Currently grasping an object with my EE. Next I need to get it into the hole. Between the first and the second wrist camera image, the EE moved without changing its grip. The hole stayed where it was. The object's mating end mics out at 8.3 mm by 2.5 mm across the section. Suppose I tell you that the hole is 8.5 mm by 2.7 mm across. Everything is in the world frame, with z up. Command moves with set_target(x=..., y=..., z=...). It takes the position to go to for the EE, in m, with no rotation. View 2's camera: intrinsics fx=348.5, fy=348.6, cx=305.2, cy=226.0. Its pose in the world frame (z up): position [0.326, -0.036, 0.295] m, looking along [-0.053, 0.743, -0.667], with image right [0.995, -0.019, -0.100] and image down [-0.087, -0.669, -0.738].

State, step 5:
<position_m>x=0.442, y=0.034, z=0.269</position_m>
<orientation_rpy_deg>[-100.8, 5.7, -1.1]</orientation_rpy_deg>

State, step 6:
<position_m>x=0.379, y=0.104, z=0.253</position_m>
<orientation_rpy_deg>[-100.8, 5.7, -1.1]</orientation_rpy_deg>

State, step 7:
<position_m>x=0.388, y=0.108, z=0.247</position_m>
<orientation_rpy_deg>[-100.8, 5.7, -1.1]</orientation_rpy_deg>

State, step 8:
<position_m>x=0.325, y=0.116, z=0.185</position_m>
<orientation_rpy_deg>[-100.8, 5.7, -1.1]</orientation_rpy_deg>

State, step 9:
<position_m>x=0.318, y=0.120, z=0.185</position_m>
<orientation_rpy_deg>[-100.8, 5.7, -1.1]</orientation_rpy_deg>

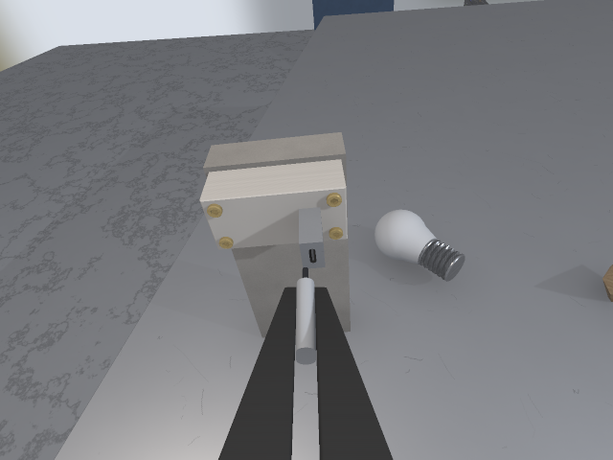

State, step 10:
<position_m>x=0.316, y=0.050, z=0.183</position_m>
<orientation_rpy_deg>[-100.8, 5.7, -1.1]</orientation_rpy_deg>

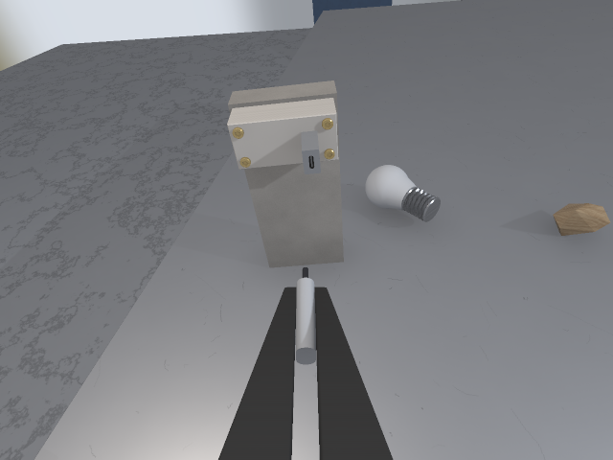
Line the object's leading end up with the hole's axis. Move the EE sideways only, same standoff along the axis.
set_target(x=0.322, y=0.050, z=0.192)
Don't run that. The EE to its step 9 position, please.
set_target(x=0.318, y=0.120, z=0.185)
